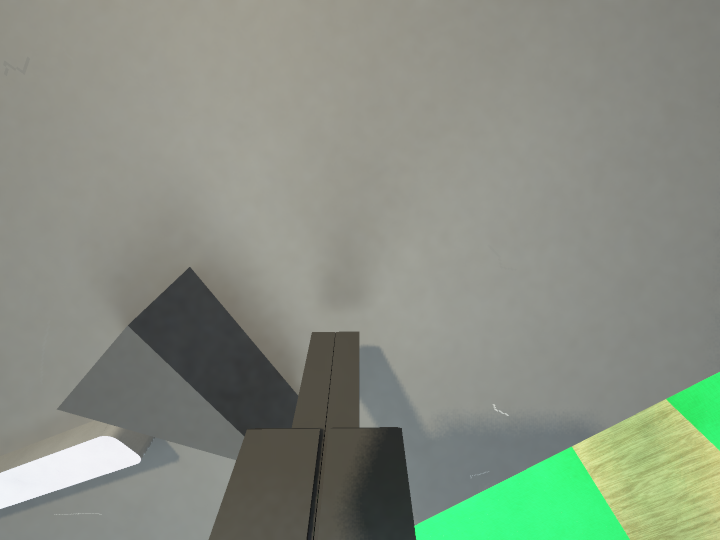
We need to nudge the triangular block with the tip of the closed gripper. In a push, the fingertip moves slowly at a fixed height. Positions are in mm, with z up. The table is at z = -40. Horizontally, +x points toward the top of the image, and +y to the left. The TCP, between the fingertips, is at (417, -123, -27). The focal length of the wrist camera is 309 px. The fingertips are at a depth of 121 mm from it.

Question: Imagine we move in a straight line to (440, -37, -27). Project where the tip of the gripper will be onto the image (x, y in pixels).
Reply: (91, 289)

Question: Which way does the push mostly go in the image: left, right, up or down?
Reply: left

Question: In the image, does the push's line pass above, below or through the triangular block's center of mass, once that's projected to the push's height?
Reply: Above it

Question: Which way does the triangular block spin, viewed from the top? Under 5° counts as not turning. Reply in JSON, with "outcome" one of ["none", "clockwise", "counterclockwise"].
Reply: {"outcome": "counterclockwise"}

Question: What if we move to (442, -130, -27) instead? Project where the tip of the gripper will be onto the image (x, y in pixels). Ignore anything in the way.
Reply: (353, 286)
